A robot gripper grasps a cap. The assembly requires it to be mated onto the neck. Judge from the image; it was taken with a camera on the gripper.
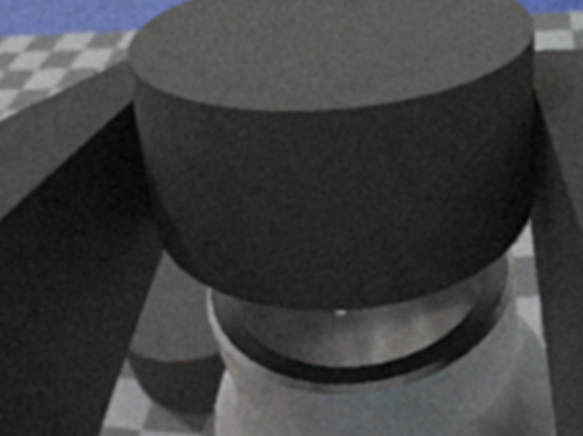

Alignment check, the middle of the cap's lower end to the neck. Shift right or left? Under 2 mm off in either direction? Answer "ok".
ok
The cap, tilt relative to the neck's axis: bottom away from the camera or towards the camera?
Towards
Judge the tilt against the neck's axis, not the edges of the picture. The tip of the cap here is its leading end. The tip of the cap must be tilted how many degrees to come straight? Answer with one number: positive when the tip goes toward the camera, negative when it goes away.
-8°
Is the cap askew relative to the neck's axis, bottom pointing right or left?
Left
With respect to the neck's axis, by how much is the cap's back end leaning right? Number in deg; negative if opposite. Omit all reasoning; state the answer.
5
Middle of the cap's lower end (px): (343, 200)
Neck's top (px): (357, 269)
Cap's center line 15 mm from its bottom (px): (333, 77)
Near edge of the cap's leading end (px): (368, 310)
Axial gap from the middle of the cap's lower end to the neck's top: 10.7 mm
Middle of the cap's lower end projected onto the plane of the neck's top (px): (357, 269)
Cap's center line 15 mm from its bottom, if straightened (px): (323, 88)
